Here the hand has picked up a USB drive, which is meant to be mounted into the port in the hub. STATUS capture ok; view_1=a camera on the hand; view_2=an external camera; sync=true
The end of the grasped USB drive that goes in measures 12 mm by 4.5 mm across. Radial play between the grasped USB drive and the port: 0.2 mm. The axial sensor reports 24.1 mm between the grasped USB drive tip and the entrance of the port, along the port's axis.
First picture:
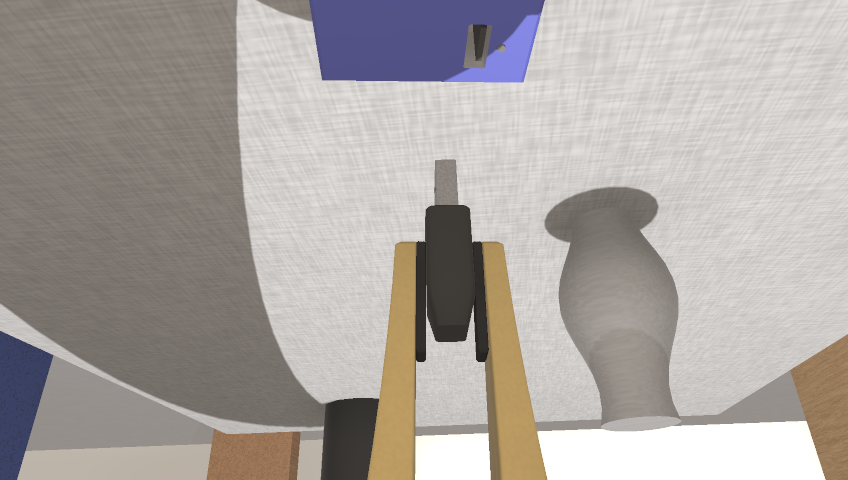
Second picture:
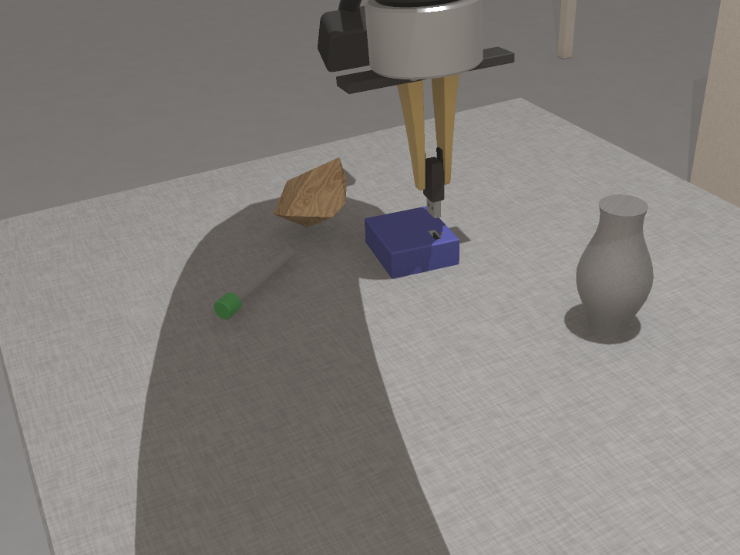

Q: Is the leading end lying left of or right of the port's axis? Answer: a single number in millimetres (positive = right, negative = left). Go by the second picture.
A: -0.9

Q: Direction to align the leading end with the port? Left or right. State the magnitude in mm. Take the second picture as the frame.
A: 0.9 mm right

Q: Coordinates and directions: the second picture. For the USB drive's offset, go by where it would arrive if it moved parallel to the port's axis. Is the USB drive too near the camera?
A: Yes

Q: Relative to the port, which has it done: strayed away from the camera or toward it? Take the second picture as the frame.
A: toward

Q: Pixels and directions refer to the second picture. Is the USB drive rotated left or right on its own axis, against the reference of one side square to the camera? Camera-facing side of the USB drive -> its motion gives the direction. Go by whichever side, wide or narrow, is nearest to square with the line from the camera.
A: right

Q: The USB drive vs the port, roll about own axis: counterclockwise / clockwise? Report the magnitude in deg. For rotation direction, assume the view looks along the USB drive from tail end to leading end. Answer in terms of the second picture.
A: 2 degrees counterclockwise

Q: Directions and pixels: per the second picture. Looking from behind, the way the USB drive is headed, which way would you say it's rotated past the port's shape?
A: Counterclockwise.
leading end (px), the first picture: [444, 175]
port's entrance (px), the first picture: [477, 47]
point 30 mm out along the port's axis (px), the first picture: [486, 157]
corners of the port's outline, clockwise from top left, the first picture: [469, 24], [492, 24], [484, 68], [463, 68]
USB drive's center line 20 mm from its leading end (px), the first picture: [448, 255]
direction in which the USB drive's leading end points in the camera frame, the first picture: [-0.02, -0.88, 0.48]
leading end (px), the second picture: [433, 213]
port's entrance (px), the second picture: [435, 234]
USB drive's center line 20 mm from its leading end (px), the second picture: [433, 185]
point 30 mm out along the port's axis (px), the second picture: [435, 194]
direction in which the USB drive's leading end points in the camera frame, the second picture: [0.04, 0.85, 0.53]
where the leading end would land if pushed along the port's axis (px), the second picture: [433, 246]
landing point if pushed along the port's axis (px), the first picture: [441, 93]
